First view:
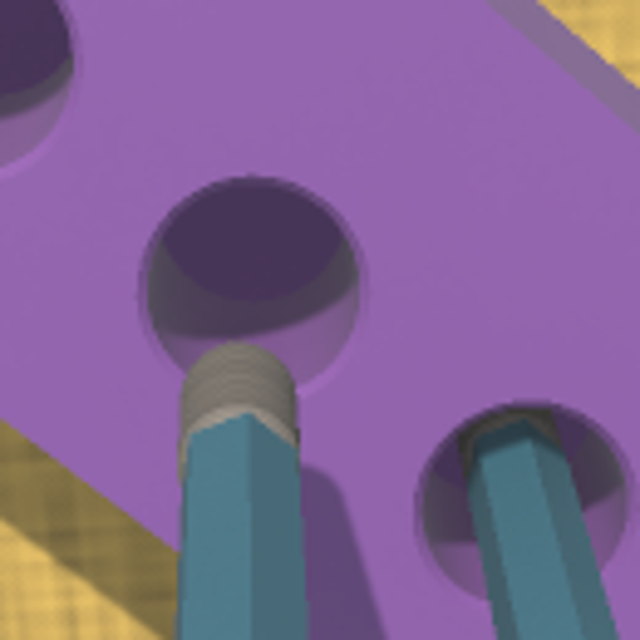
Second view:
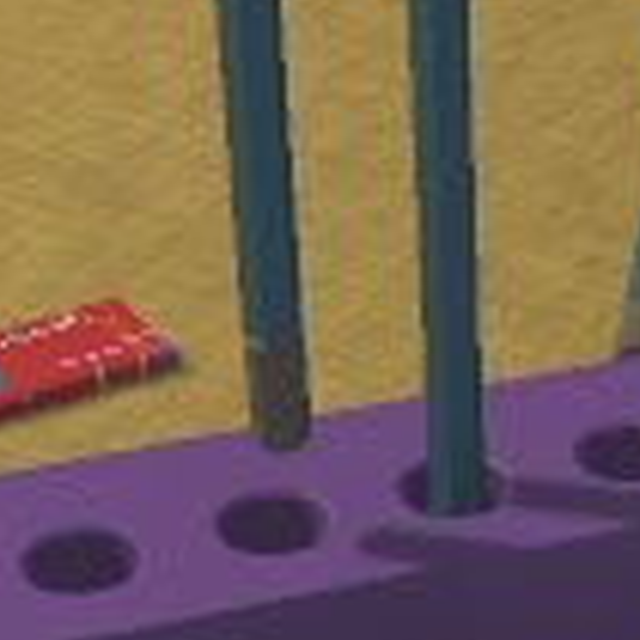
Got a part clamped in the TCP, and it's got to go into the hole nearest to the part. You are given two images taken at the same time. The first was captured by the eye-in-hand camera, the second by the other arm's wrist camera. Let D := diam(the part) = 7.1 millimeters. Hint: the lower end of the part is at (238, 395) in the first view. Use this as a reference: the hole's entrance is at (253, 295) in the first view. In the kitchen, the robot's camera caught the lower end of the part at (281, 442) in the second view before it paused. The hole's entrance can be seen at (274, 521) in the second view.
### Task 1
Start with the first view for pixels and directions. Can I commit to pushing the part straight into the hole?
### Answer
No. Move the part 2.9 mm toward the top of the picture. Then guide it straight in.
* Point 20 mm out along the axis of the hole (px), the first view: (254, 384)
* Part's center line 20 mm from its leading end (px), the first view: (239, 500)
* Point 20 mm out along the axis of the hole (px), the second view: (262, 376)
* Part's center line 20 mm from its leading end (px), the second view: (270, 290)
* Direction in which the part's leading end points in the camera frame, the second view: [-0.02, 0.85, 0.53]
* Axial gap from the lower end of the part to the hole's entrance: 12.4 mm
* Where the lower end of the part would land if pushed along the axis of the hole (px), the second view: (289, 531)
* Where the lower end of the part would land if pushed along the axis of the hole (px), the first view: (239, 339)
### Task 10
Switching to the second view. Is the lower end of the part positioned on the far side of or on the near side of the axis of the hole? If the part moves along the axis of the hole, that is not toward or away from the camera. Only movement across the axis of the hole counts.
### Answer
Near side
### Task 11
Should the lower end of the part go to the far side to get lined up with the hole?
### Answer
Yes
